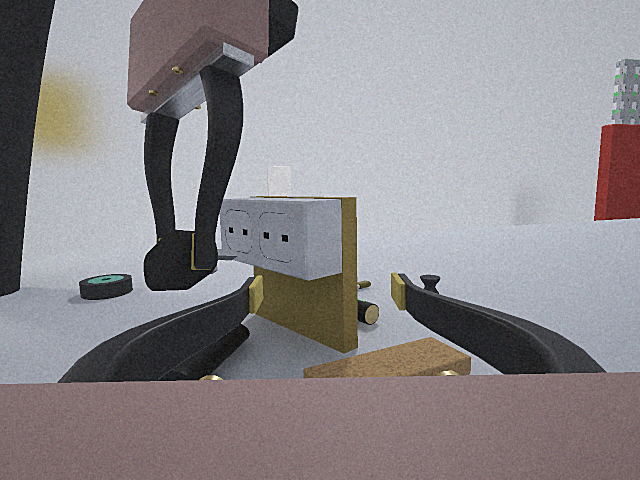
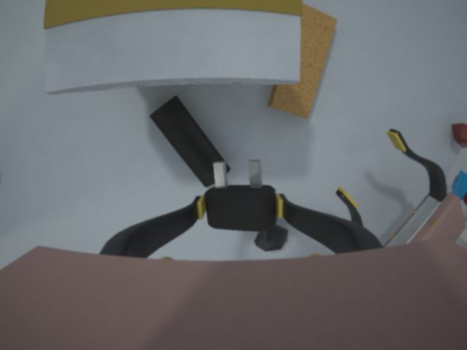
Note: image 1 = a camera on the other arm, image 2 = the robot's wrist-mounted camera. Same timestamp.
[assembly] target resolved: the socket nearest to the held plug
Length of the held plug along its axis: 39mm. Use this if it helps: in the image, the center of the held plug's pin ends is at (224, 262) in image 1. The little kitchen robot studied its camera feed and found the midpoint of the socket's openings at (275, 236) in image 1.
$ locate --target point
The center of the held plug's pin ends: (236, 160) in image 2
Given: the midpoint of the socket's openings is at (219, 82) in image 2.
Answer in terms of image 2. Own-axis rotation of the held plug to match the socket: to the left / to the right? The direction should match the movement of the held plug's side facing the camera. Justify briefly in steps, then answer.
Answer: Across its leading end, its midline runs from (214, 161) to (259, 159)
Matched to the socket, that would run from (211, 163) to (259, 158)
So it's rolled about 30° to the left
Answer: Right
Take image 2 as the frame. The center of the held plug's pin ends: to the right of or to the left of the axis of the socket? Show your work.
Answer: Leading end at (236, 160), socket at (219, 82)
Gap along the axis ≈ 44.4 mm
Pushed straight in, it lands at (237, 83)
Its miss has a component of 17.7 px to the right
Scale that way ≈ 1.9 px/mm
Offset = 17.7 / 1.9 = 9.3 mm
Answer: Right
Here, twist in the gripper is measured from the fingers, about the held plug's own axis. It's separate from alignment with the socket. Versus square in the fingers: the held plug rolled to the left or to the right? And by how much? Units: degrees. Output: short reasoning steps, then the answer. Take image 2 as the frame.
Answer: Across its leading end, its midline runs from (214, 161) to (259, 159)
Square in the fingers, that would run from (212, 163) to (260, 158)
So it's rolled about 22° to the left
Answer: 22° left
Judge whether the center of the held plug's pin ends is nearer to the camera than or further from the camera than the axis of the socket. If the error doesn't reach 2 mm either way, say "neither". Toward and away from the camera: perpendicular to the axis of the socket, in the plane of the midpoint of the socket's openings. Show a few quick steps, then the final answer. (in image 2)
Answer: Image 2: leading end at (236, 160), socket at (219, 82)
Image 1: leading end at (224, 262), socket at (275, 236)
Let g be the gap along the axis, d the offset away from image 2's camera, and s the offset to the right in image 2
s ≈ 9.3 mm
In image 2 it looks 44.7 mm out along the axis: 1.0 g + 0.03 d = 44.7
In image 1 it looks 11.1 mm across the axis (down is positive): 1.0 d + 0.05 s = 11.1
Solving: g = 44.4 mm, d = 10.6 mm
Answer: Further
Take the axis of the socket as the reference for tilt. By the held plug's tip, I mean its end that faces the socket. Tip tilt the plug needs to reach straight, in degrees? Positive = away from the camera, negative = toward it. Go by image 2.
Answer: -10°
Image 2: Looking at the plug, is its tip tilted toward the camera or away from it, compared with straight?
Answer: away
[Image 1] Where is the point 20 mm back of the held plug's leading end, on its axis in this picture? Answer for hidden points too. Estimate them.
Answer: (193, 261)
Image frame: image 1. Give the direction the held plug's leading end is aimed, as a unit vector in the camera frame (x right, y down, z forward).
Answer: [0.68, 0.06, 0.73]
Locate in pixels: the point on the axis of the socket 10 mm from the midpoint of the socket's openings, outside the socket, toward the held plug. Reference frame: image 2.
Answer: (219, 102)
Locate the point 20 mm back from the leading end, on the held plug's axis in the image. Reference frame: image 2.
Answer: (239, 194)
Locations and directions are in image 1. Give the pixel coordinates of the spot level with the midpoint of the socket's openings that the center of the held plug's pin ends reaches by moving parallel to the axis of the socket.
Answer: (284, 252)
